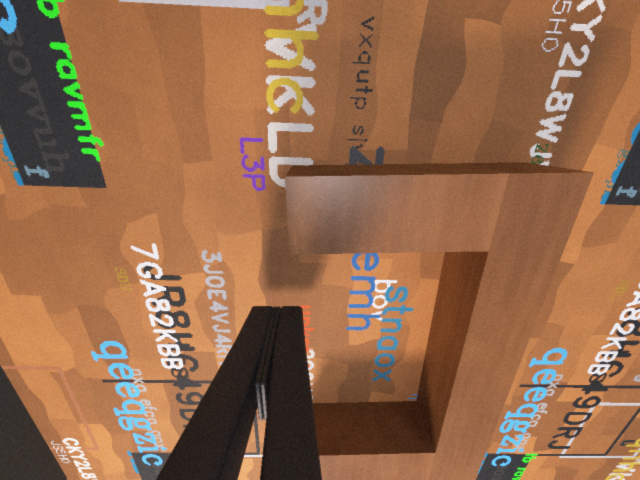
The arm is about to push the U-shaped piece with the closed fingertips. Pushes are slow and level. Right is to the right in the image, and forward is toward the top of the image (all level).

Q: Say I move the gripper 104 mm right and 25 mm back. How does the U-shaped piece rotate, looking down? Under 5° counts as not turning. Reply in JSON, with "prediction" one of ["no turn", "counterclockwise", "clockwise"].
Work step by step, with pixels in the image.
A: The push goes from [277, 321] to [489, 359].
In the image, it goes mostly right.
The center of mass is at [425, 347].
The push's line passes through the center of mass.
Pushing right, through the center of mass, slides it with almost no turn.
Answer: {"prediction": "no turn"}

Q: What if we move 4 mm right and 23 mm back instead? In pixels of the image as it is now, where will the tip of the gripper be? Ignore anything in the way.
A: [289, 358]
